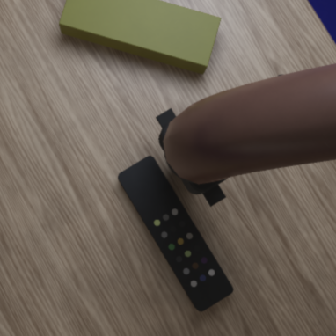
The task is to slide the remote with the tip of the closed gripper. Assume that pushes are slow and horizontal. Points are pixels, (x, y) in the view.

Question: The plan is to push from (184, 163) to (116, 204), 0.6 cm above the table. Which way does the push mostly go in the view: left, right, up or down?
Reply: left

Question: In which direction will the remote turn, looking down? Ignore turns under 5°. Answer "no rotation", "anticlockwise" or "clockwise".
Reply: anticlockwise
